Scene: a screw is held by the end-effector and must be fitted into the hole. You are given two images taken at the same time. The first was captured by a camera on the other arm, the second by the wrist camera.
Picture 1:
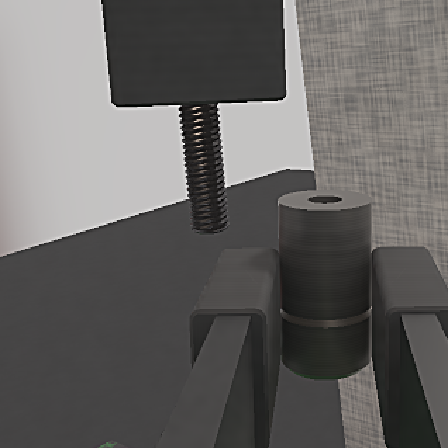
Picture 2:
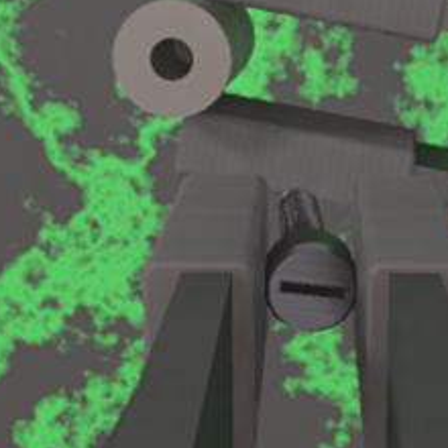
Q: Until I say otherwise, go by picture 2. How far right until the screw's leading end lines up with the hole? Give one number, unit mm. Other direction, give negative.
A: -18
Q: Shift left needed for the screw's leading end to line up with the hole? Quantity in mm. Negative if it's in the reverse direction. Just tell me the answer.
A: 18
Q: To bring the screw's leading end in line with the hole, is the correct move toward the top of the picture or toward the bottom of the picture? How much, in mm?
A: 21 mm up
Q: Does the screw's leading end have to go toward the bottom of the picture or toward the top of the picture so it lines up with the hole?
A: up
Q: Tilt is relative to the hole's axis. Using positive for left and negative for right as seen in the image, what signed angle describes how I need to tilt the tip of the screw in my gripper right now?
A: -7°
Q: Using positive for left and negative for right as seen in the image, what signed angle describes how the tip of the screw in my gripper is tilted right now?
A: 7°
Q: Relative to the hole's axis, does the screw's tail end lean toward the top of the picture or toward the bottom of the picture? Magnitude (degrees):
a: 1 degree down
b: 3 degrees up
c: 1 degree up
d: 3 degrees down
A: d
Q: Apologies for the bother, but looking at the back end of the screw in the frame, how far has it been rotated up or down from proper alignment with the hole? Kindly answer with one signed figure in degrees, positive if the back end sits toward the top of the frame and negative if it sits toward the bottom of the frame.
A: -3°
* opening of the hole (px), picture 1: [325, 199]
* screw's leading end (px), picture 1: [210, 227]
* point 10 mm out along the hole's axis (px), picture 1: [324, 144]
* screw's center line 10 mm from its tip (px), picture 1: [204, 166]
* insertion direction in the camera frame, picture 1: [0.00, 0.97, 0.24]
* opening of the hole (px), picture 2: [171, 59]
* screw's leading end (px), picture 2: [298, 206]
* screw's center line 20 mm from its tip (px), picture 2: [305, 252]
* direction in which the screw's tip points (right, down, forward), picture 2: [-0.09, -0.23, 0.97]
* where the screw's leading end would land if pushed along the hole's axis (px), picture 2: [298, 205]
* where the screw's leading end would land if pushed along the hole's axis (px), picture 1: [210, 230]
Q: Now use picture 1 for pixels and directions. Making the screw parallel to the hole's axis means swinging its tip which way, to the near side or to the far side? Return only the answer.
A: near side
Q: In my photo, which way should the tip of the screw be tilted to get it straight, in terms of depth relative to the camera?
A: Toward the camera
